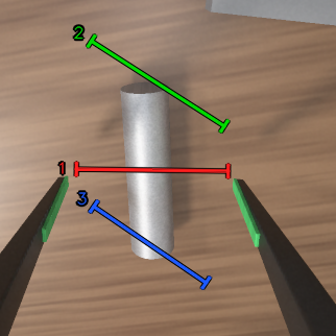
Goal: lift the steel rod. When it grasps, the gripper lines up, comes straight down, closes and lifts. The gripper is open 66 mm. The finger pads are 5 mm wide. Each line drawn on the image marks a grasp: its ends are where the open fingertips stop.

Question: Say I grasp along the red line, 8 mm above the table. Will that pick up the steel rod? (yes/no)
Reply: yes
